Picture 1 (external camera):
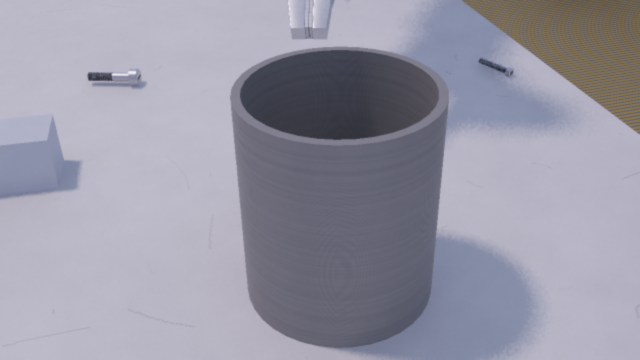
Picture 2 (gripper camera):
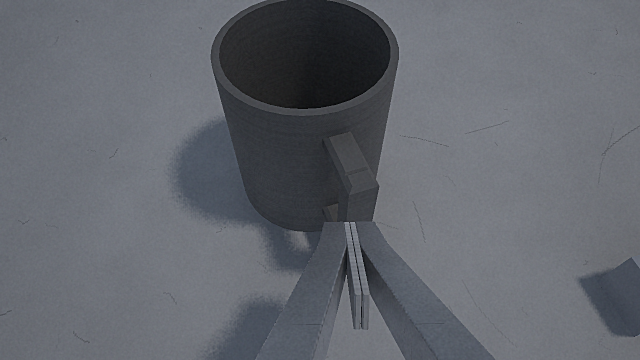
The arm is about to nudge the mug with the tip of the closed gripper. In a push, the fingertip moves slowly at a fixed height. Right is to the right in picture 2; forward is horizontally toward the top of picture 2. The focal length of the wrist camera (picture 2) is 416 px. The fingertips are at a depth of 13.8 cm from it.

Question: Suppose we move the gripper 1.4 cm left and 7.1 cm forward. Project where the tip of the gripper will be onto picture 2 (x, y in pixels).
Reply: (310, 87)

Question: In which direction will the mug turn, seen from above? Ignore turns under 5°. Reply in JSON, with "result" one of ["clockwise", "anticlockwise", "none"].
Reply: {"result": "none"}

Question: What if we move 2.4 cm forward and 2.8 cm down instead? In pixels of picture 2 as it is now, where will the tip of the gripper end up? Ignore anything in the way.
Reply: (343, 214)

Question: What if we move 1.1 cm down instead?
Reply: (347, 250)

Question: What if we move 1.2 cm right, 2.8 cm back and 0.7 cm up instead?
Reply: (396, 313)

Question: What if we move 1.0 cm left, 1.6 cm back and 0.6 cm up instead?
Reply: (317, 274)
